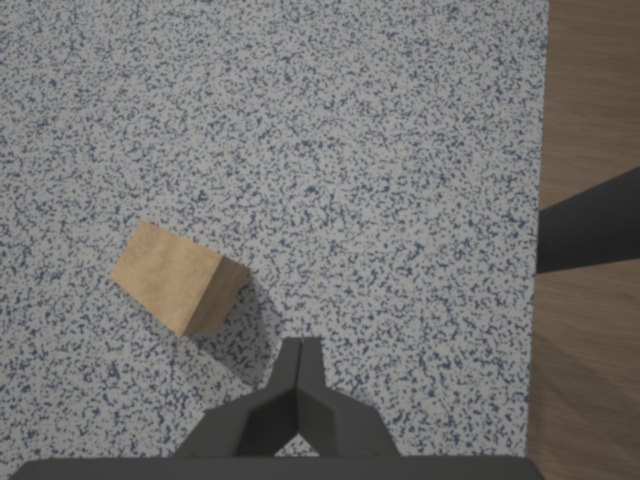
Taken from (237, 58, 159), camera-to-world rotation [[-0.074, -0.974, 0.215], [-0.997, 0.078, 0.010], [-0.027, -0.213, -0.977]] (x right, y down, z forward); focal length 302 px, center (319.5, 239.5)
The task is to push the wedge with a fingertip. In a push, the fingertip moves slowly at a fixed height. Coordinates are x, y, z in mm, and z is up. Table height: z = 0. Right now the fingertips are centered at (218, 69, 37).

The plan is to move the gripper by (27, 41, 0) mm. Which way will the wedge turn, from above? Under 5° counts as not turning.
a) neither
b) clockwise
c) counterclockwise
a

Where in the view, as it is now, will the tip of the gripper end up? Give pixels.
(197, 295)

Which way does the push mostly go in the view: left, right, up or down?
left

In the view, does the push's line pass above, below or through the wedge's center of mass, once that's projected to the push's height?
Through it
